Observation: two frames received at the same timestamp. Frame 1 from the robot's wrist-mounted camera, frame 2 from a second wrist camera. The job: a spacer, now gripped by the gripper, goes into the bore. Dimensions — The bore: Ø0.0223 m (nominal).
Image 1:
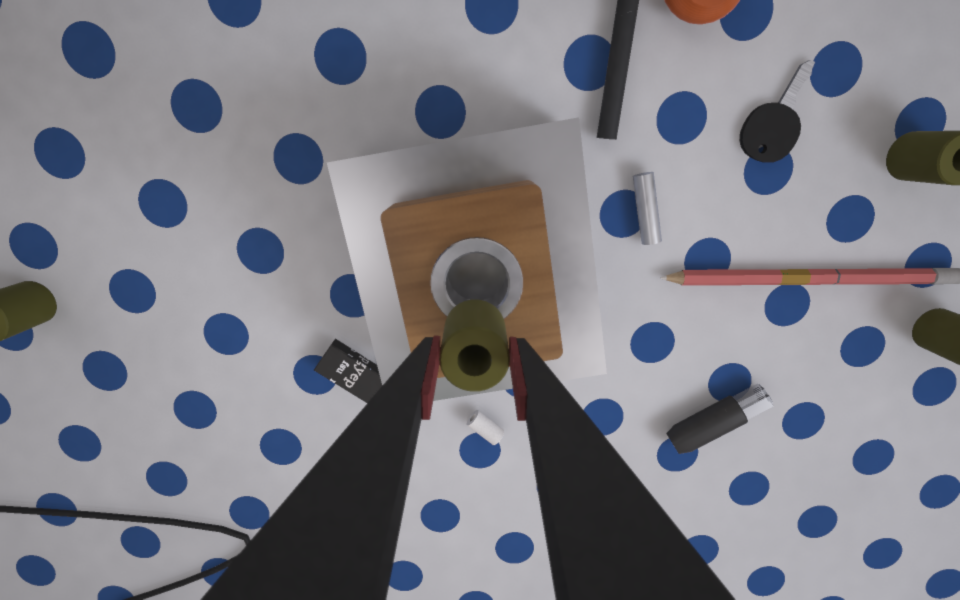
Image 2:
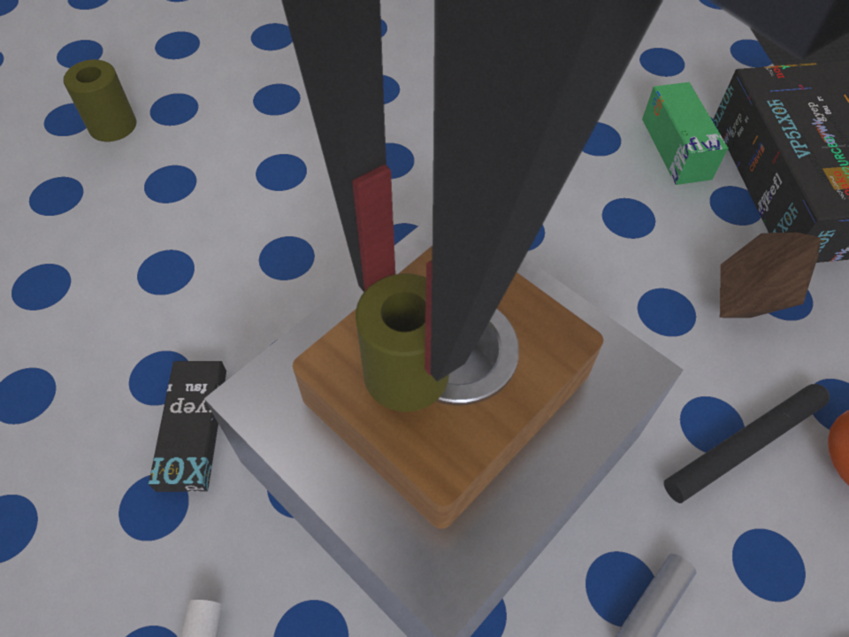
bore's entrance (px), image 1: (476, 284)
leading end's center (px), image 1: (475, 328)
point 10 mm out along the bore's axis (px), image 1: (476, 292)
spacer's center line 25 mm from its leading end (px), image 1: (474, 355)
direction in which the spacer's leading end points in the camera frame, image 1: [0.00, -0.30, 0.95]
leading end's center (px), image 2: (406, 372)
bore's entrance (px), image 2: (457, 345)
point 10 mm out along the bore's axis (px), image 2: (459, 325)
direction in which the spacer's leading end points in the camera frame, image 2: [-0.01, 0.54, 0.84]
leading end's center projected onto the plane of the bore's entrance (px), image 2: (406, 375)
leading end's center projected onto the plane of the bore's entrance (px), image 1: (475, 327)

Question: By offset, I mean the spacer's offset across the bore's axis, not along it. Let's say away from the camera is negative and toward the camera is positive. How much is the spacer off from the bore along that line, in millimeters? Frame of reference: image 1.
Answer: -16.1 mm

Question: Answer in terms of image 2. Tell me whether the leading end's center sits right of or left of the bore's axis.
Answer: left

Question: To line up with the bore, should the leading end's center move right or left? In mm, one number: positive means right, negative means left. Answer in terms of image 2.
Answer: +13.0
